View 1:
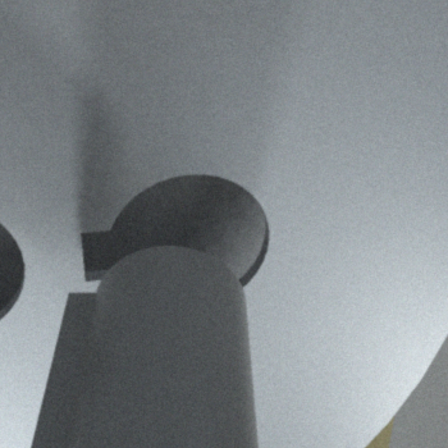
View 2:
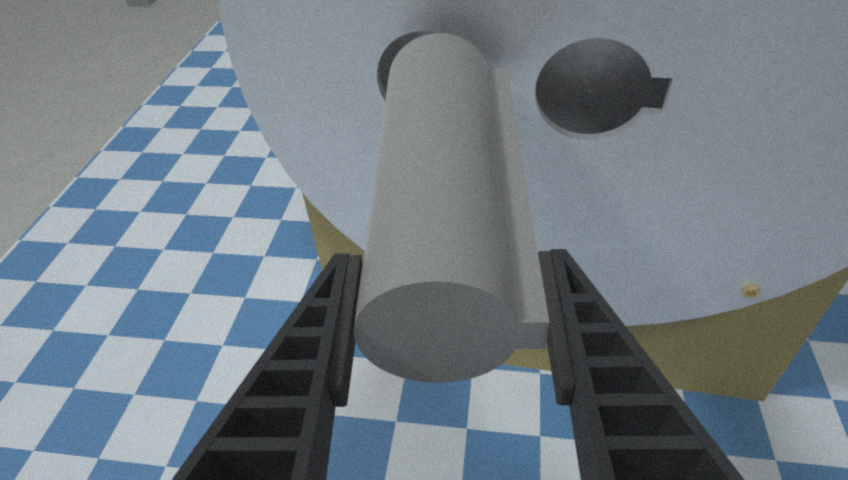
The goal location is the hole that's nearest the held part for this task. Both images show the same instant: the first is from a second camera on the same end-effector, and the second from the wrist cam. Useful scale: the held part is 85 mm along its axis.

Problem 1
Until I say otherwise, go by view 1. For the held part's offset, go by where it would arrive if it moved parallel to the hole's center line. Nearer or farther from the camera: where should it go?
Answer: nearer
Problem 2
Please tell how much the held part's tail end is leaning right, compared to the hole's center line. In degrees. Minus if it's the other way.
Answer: -10
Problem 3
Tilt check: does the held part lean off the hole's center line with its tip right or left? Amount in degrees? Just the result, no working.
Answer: Right, 10°
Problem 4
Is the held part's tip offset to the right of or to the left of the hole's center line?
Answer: Left
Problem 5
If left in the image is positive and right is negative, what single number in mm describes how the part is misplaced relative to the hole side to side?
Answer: +6.3 mm
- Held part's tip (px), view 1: x=170, y=308
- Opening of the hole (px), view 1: x=189, y=246
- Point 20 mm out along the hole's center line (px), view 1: x=209, y=314
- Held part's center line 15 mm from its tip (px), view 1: x=167, y=367
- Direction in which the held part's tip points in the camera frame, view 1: [0.00, -0.49, 0.87]
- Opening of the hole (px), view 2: x=428, y=83
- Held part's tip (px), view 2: x=439, y=82
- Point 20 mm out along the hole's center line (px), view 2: x=413, y=120
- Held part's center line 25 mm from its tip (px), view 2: x=438, y=133
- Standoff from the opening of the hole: 10.0 mm
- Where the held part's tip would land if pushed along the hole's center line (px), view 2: x=445, y=64
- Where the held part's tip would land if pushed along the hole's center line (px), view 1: x=163, y=275
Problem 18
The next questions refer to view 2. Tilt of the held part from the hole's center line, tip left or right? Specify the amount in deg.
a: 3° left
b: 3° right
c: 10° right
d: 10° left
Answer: d
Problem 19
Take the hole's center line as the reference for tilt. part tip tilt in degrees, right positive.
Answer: -10
